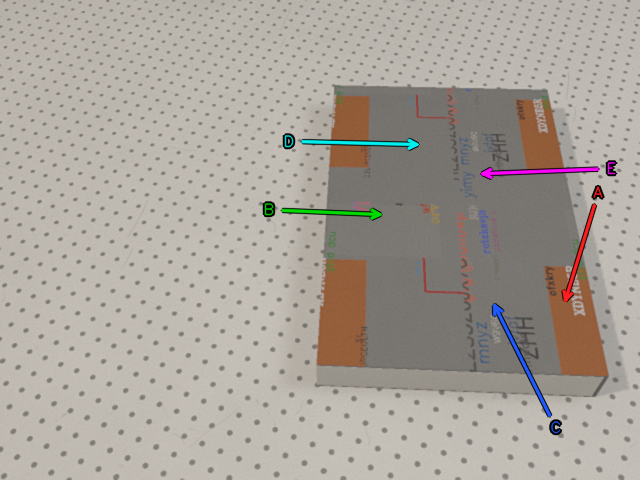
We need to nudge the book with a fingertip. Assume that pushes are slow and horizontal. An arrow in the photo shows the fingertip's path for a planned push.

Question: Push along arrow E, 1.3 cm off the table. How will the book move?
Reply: It slides, and turns counterclockwise by about 15° (seen from above).
